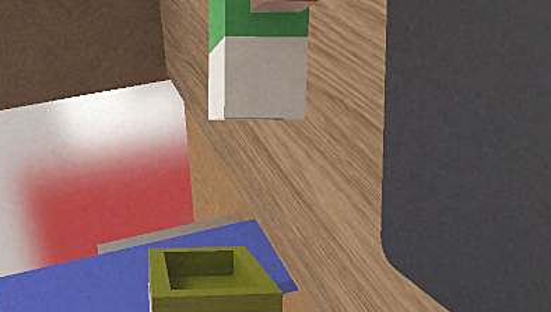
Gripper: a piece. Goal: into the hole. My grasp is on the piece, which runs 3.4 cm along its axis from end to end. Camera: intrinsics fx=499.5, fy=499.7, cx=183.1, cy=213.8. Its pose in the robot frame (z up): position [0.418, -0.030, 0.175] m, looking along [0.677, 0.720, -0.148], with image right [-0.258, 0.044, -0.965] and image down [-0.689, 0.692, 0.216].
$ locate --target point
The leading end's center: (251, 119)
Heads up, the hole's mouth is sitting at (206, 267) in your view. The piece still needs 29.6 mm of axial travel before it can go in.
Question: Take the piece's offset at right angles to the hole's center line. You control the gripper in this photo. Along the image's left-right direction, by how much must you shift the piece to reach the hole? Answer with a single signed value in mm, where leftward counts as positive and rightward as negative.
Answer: +8.7 mm
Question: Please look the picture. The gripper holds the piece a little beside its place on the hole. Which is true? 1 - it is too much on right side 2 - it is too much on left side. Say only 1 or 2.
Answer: 1
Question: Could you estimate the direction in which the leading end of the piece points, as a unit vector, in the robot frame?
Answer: [-0.56, 0.81, 0.18]
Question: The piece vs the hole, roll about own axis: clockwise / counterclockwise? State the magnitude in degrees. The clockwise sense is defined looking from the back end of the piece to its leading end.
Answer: Clockwise, 1°
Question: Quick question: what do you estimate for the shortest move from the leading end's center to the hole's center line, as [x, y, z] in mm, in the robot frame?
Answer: [-2.7, -4.0, 10.2]
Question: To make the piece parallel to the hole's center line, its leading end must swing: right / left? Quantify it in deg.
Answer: 0°
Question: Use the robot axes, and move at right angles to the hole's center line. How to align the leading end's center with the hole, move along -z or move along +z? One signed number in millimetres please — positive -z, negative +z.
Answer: -10.2
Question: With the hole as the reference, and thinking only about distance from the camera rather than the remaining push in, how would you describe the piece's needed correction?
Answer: Closer to the camera
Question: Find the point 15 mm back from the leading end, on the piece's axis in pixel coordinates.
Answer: (253, 43)
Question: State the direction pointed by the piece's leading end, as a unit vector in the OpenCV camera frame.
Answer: [0.00, 0.98, 0.18]
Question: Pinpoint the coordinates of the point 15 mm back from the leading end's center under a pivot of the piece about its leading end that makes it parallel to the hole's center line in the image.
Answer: (253, 43)
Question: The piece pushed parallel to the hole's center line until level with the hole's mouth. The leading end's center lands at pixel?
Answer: (248, 258)
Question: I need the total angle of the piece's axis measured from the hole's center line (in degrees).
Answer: 1°
